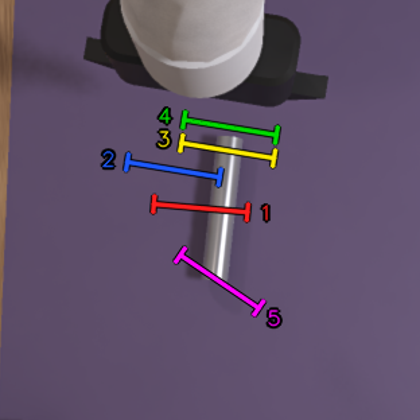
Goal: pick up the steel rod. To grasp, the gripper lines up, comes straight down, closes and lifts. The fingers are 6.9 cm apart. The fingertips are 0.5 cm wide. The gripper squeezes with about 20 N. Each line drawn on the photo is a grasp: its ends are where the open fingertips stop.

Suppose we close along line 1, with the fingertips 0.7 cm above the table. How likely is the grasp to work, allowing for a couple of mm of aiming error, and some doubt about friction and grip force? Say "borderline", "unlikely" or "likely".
likely
